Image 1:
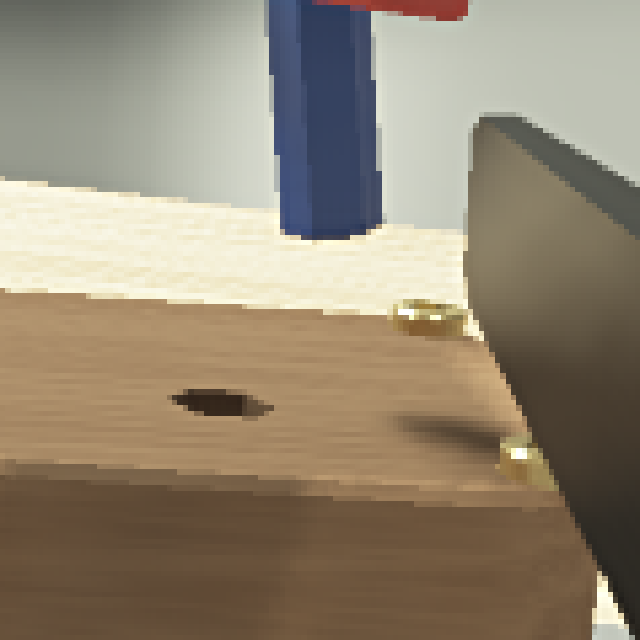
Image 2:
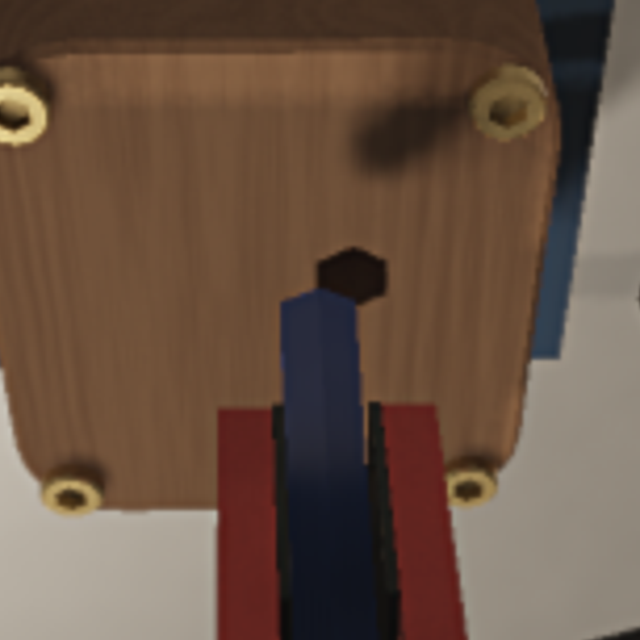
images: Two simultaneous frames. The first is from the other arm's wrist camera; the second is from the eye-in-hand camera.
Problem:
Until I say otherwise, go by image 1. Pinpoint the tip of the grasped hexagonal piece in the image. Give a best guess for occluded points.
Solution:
(332, 231)

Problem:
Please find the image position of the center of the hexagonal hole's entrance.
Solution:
(222, 402)

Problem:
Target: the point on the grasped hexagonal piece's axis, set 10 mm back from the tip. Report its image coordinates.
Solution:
(324, 99)

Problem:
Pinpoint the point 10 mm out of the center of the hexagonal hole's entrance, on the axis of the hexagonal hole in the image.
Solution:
(234, 271)

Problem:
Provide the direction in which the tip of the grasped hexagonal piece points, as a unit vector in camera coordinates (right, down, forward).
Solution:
[0.09, 0.98, 0.18]

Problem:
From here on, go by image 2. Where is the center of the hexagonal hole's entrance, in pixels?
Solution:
(352, 278)

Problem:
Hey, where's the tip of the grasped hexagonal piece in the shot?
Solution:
(317, 312)

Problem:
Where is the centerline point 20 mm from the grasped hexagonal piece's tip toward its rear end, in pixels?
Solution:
(327, 507)

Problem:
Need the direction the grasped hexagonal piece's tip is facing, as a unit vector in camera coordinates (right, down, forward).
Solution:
[-0.06, -0.84, 0.54]

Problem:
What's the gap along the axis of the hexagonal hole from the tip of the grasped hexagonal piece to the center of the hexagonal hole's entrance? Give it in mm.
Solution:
12.7 mm

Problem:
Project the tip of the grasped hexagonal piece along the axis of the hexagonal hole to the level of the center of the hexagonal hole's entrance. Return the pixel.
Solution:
(313, 218)

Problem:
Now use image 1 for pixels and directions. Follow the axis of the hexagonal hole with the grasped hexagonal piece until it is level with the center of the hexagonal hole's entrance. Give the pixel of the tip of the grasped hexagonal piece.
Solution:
(316, 396)

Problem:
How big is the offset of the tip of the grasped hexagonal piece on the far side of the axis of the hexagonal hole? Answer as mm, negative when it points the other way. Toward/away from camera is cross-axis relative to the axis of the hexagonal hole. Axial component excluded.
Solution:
+4.8

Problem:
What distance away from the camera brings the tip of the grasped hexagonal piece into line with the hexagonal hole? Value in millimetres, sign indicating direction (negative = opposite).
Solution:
-4.8

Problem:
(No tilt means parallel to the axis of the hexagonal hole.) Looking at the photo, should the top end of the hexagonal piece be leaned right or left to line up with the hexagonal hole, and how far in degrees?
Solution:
Right, 9°

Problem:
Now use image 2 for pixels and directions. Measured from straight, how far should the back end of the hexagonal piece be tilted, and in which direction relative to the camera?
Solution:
9°, toward the camera

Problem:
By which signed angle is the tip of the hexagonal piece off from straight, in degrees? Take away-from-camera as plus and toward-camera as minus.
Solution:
-9°
